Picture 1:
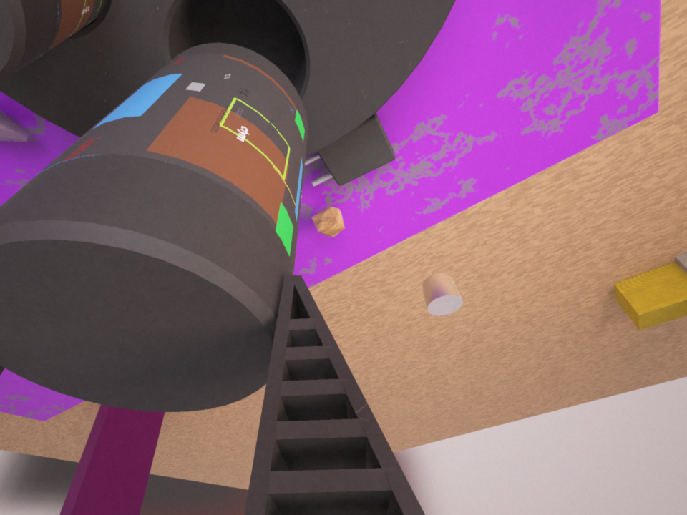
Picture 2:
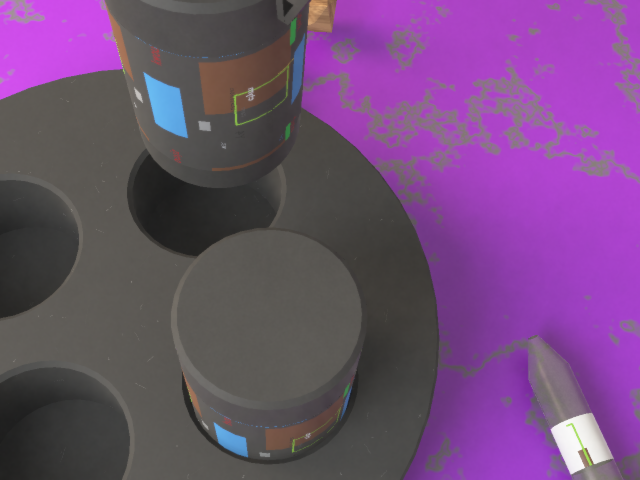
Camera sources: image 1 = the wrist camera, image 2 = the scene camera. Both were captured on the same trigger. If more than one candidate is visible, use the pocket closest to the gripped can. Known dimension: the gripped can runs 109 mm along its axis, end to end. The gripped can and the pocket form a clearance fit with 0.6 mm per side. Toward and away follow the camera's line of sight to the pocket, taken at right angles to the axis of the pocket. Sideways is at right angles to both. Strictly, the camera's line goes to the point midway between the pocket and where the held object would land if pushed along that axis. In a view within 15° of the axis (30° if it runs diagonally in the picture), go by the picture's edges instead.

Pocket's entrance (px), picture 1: (239, 64)
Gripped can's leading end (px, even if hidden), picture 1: (234, 125)
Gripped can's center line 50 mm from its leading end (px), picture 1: (204, 189)
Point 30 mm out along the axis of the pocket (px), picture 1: (231, 89)
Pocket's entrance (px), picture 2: (207, 187)
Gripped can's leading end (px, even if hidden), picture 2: (220, 118)
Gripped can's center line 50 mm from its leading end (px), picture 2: (213, 43)
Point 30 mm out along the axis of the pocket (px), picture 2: (201, 149)
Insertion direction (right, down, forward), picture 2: [-0.05, 0.46, 0.89]
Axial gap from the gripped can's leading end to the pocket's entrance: 3.87 cm
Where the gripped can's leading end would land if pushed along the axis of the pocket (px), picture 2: (225, 170)
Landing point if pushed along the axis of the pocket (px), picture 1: (243, 89)
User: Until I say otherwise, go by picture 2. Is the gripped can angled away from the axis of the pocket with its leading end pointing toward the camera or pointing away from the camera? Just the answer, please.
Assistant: Away
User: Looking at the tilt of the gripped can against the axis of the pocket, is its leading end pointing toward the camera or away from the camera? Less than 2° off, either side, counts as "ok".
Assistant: Away
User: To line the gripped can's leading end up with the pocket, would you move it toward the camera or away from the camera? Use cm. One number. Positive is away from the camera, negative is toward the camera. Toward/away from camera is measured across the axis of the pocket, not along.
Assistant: -0.76
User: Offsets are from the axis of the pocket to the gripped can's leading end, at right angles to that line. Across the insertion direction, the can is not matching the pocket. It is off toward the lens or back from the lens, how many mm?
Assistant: Back from the lens, 7.6 mm.
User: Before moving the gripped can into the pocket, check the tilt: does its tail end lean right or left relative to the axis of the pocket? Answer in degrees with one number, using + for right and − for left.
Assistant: 0
